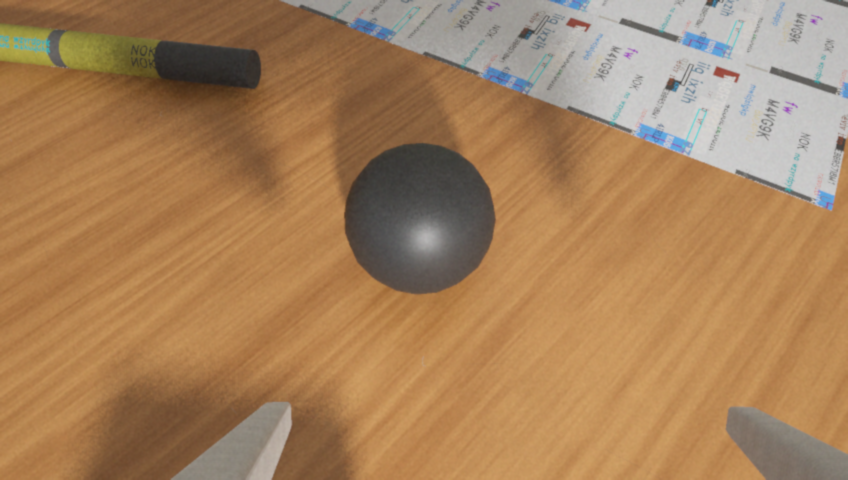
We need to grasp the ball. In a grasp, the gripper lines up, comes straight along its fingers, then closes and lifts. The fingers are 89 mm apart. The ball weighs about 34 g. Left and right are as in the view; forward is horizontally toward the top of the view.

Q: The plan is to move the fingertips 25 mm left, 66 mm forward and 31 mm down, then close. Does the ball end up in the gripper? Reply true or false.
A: true

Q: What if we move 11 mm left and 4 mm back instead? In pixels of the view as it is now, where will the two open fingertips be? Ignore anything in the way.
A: (235, 433) and (679, 438)

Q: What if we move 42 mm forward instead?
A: (313, 242) and (675, 246)

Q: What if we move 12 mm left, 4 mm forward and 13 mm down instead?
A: (252, 413) and (645, 417)

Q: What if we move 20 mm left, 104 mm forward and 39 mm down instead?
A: (294, 158) and (537, 161)

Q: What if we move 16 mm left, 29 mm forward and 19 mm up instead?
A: (212, 241) and (650, 246)

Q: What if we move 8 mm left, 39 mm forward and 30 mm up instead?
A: (247, 171) and (699, 176)
